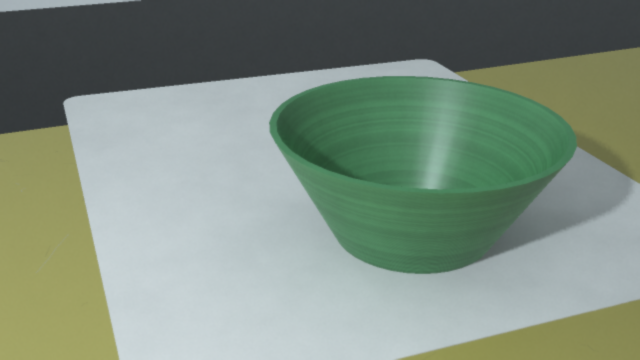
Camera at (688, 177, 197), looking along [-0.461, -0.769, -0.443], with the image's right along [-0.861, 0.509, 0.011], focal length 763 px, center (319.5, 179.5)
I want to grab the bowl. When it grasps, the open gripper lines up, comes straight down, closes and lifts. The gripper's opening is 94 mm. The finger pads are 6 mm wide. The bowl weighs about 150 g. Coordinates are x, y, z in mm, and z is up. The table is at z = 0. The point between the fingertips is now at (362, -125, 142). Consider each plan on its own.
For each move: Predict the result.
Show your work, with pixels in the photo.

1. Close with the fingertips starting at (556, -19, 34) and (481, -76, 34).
Open fingertips: (352, 291) and (419, 186)
Their height above the table: 34 mm
Way in: clear.
The fingers overlap it by 25 mm from their tips.
Width at the pads: 17 mm
Once gripped, the pads press on it about 15° from head-on.
Weight: about 150 g
Center of mass: (415, 185), 64 mm horizontally from the middle of where it's gripped
That's more twist than the pads can resist.
Answer: It swings in the fingers, since they grip too far from its center of mass.

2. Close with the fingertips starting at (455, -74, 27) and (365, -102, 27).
Open fingertips: (463, 189) and (552, 135)
Their height above the table: 27 mm
Way in: clear.
The fingers overlap it by 32 mm from their tips.
Width at the pads: 24 mm
Once gripped, the pads press on it about 25° from head-on.
Weight: about 150 g
Center of mass: (415, 185), 61 mm horizontally from the middle of where it's gripped
That's more twist than the pads can resist.
Answer: It swings in the fingers, since they grip too far from its center of mass.
